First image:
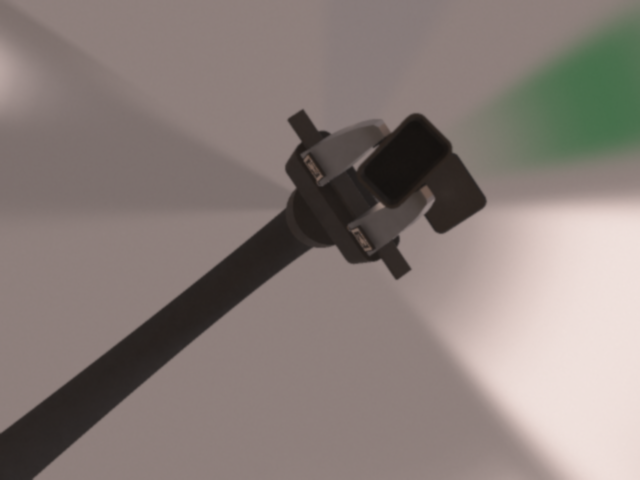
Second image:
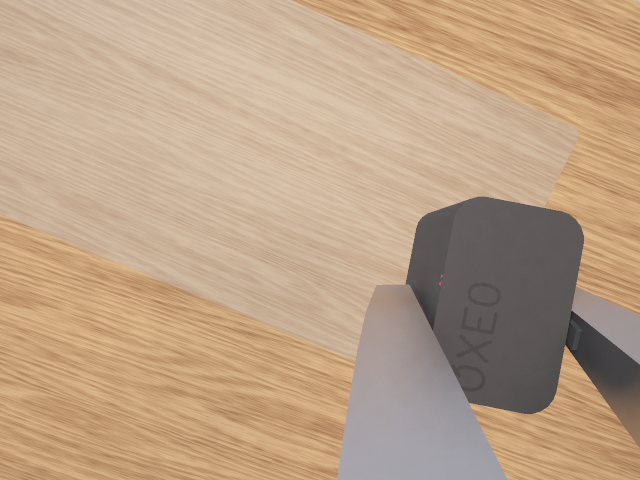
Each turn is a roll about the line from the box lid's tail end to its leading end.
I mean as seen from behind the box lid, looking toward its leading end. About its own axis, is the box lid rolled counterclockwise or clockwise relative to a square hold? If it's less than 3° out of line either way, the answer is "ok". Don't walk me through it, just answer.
clockwise
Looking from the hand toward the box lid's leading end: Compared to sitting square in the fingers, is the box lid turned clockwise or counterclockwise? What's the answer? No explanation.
clockwise
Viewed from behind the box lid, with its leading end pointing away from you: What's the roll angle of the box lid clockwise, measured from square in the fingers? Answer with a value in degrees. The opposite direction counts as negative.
11
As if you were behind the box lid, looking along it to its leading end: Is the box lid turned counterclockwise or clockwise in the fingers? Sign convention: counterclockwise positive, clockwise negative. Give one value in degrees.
-11
